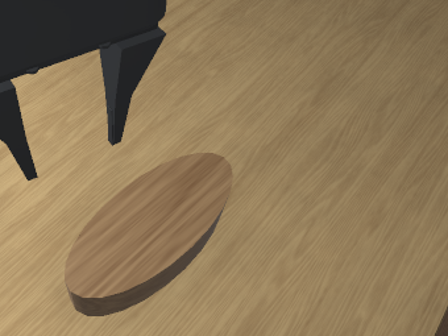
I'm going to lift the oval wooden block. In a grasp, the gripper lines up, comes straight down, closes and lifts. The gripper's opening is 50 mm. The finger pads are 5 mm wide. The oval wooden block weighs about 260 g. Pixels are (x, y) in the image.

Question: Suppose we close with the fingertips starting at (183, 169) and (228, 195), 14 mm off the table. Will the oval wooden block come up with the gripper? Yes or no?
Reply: No
